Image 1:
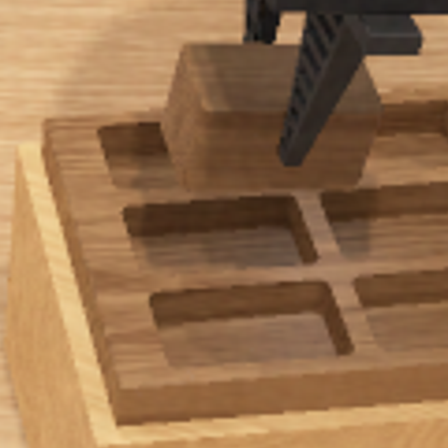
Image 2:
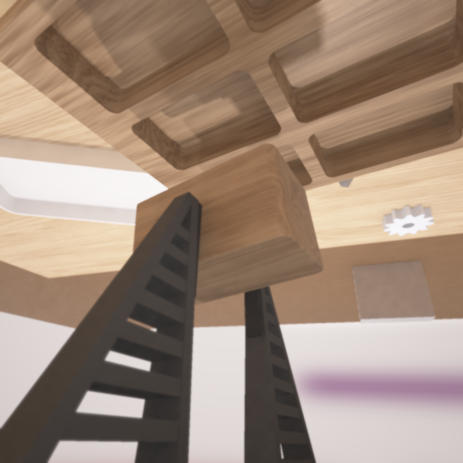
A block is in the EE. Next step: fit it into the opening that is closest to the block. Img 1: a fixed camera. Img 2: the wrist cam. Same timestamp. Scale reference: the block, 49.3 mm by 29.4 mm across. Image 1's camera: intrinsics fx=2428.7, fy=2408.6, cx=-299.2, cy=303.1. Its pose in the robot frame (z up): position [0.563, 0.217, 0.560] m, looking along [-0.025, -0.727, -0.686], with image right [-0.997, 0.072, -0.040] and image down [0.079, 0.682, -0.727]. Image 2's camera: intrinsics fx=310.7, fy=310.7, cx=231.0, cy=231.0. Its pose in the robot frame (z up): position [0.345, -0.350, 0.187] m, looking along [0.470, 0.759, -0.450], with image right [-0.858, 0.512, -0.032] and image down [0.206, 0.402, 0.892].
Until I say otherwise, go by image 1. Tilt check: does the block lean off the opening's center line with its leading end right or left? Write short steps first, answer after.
Leading end at (257, 156)
20 mm back along its center line: (275, 99)
If it were straight, that would be at (266, 98)
The difference has a component of 8.9 px right
At about 3.86 px/mm, that's 8.9 / 3.86 = 2.3 mm
Its tail end leans asin(2.3 / 20) = 7° that way, so its leading end points left
Answer: left

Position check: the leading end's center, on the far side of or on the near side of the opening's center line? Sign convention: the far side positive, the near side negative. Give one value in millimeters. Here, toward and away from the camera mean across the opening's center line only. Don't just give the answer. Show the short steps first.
Image 1: leading end at (257, 156), opening at (219, 234)
Image 2: leading end at (221, 199), opening at (205, 129)
Let g be the gap along the axis, d the offset away from image 1's camera, and s the offset to the right in image 1
s ≈ 7.2 mm
In image 1 it looks 22.6 mm out along the axis: 0.75 g + 0.66 d = 22.6
In image 2 it looks 20.8 mm out along the axis: 0.71 g - 0.66 d - 0.25 s = 20.8
Solving: g = 31.0 mm, d = -0.9 mm
Answer: -0.9
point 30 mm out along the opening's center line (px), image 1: (230, 152)
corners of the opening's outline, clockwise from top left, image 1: (119, 206), (294, 192), (321, 263), (141, 277)
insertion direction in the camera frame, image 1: [0.04, 0.73, 0.69]
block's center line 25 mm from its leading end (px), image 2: (226, 270)
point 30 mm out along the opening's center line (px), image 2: (199, 197)
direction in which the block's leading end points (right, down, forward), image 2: [-0.08, -0.87, 0.49]
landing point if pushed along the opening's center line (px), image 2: (225, 128)
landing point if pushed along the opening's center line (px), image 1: (244, 240)

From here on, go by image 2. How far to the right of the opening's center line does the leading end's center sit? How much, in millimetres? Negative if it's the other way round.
7.2
